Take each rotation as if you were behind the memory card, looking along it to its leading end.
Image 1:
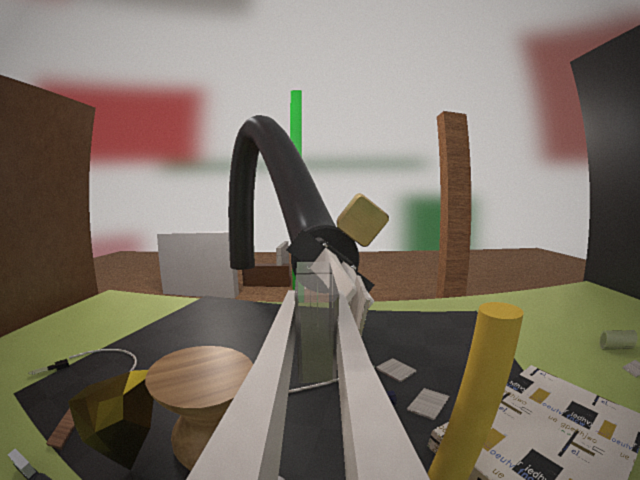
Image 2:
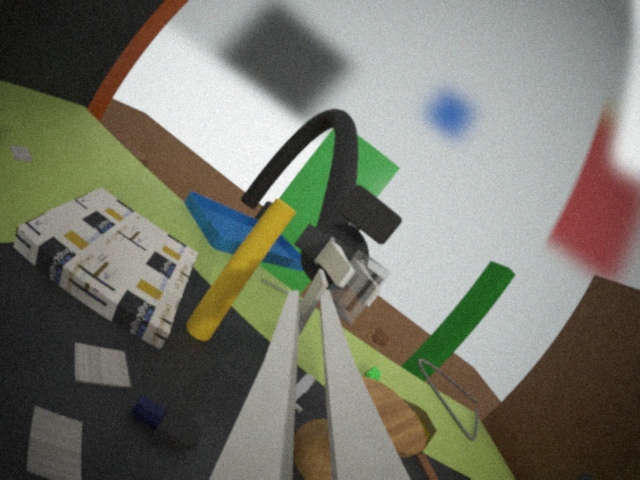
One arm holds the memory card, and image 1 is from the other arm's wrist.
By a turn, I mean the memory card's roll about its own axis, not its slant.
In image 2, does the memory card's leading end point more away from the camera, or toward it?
away
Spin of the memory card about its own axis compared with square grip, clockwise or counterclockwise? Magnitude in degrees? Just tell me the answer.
clockwise, 30°
